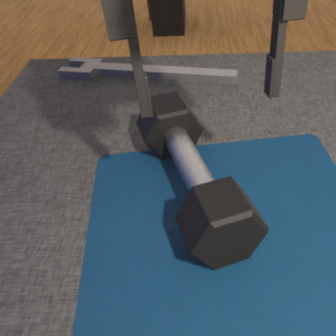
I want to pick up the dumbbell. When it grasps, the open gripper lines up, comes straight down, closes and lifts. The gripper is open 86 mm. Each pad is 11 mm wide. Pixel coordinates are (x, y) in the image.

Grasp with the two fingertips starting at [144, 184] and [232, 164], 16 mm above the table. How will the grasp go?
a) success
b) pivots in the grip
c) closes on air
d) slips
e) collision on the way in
a
